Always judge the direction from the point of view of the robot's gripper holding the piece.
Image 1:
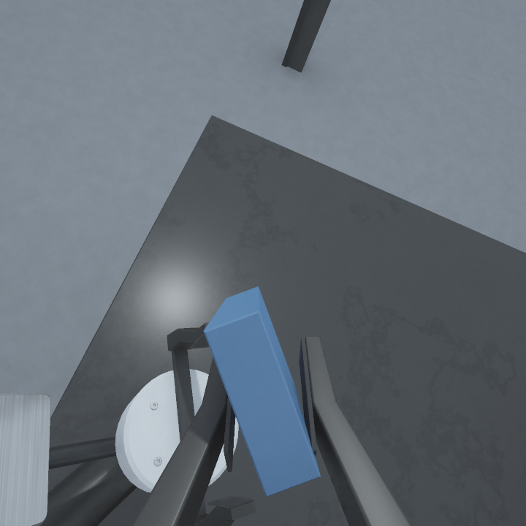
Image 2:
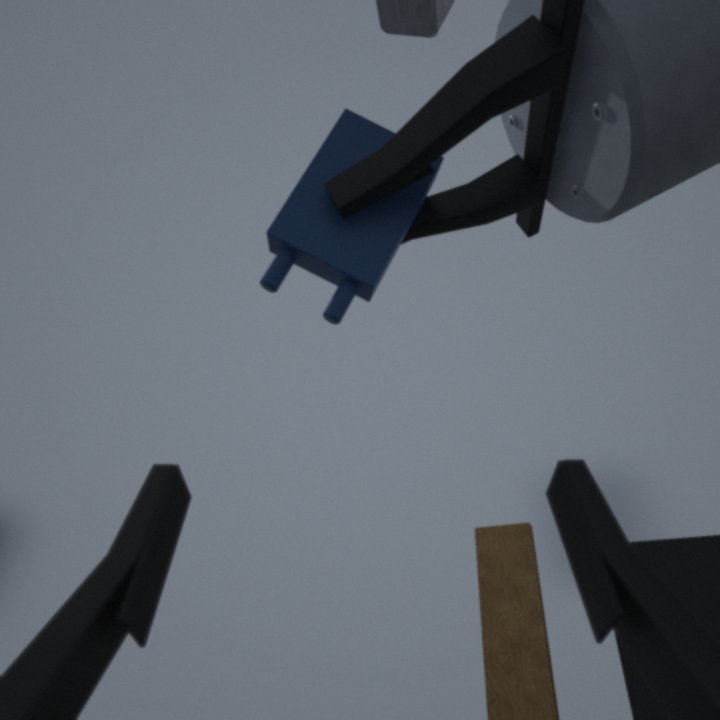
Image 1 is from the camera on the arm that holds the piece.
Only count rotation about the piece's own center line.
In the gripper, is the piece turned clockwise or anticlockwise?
Anticlockwise
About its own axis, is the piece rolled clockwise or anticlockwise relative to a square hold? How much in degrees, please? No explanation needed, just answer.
19.5° anticlockwise
